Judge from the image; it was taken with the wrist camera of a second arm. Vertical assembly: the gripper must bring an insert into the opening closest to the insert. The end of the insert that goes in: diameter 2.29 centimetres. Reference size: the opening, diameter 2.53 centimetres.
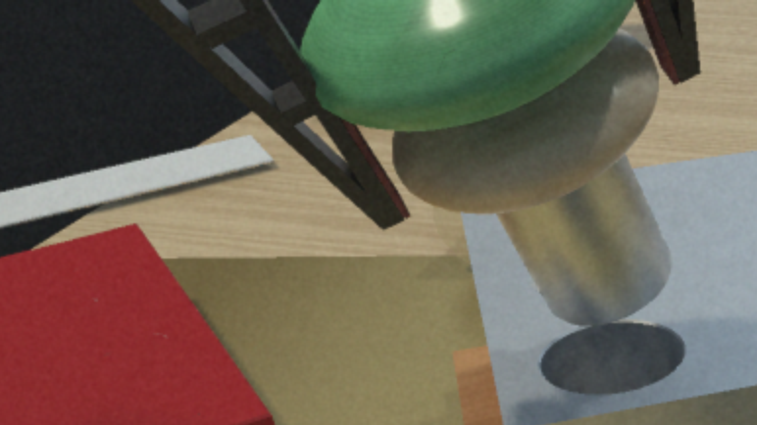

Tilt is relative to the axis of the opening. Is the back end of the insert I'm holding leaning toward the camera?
Yes.

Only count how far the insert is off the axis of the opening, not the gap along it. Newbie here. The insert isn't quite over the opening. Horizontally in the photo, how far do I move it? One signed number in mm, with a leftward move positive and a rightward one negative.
+2 mm

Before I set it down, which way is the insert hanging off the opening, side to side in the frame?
Right

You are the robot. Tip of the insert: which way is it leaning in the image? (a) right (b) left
a

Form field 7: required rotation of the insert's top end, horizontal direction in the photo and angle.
Right, 15°

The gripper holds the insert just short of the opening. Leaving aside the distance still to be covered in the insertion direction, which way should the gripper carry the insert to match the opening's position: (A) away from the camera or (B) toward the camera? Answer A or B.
B
